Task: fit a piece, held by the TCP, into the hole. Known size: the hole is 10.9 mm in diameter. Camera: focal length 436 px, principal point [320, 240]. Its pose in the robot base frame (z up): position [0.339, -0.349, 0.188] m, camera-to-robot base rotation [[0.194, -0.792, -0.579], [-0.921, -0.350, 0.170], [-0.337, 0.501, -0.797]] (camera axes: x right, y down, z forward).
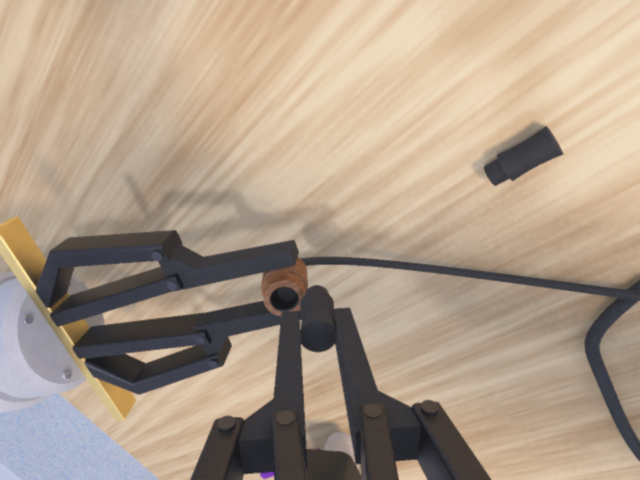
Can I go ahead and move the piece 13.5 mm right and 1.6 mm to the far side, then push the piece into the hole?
No. That move goes the wrong way. Move the piece 13.5 mm left and 1.6 mm to the far side. Then push it straight in.

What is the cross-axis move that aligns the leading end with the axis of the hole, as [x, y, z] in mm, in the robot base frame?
[-4.1, 11.8, 5.5]

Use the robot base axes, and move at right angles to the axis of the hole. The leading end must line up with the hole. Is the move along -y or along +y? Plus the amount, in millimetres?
+y, 11.8 mm

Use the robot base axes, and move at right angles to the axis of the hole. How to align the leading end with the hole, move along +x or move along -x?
-x

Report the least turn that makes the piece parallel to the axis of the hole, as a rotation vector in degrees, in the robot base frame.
[2, 1, 0]

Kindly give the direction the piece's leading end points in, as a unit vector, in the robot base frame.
[-0.21, 0.32, -0.92]
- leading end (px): [316, 295]
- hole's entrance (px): [284, 299]
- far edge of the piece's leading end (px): [316, 305]
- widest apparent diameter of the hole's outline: 26 px
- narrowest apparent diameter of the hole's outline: 22 px
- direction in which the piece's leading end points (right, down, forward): [-0.02, -0.41, 0.91]
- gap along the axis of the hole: 0.3 mm
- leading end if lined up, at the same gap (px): [284, 299]
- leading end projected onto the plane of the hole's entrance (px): [316, 294]
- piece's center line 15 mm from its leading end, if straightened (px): [318, 315]
